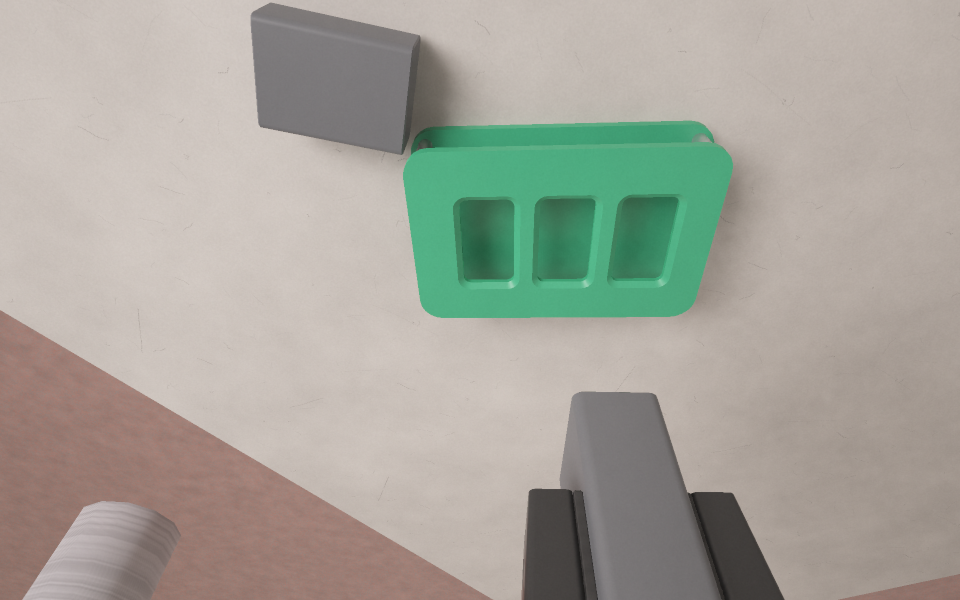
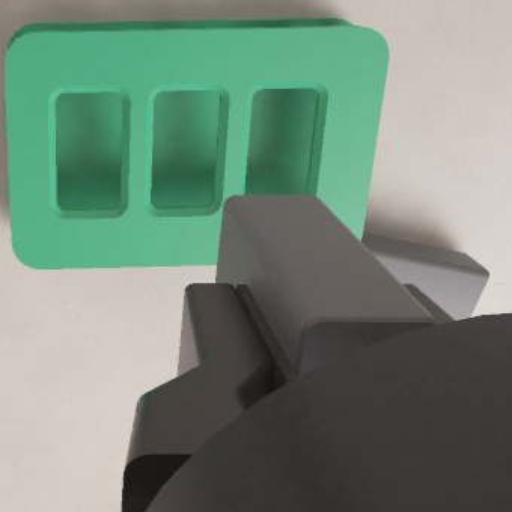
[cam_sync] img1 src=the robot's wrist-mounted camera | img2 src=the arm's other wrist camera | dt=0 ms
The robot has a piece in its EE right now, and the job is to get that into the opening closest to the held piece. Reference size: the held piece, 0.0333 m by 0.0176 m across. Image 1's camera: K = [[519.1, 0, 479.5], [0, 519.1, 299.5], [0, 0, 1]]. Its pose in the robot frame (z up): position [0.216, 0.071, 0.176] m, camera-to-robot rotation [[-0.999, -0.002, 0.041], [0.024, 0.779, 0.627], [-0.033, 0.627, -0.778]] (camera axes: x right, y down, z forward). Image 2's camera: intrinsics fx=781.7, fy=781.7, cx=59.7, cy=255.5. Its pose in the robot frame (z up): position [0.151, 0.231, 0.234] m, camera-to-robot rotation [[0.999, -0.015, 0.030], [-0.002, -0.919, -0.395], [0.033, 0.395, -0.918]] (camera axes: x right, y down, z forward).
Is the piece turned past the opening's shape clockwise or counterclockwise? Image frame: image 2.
clockwise
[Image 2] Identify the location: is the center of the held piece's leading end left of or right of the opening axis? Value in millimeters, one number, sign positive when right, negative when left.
-0.8
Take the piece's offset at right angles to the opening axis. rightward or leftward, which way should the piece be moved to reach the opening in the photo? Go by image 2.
rightward
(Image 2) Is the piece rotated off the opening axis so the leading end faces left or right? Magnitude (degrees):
0°
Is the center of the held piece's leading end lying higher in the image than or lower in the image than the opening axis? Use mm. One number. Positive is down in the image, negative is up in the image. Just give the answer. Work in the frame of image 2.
0.9
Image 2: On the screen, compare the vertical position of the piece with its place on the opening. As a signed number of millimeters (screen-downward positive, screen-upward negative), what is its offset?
+0.9 mm
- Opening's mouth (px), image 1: [565, 245]
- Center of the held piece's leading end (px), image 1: [604, 440]
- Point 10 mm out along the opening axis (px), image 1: [568, 261]
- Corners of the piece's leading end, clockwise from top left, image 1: [574, 391], [656, 392], [629, 482], [560, 481]
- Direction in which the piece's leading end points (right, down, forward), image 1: [0.03, -0.62, 0.79]
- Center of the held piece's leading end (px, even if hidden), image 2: [262, 279]
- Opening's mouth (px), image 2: [186, 152]
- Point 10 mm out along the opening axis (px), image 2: [192, 162]
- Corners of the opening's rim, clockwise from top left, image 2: [155, 92], [223, 91], [215, 209], [151, 211]
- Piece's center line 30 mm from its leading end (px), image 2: [314, 366]
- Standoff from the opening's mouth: 82.3 mm
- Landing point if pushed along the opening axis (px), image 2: [183, 155]
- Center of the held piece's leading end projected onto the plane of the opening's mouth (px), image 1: [568, 242]
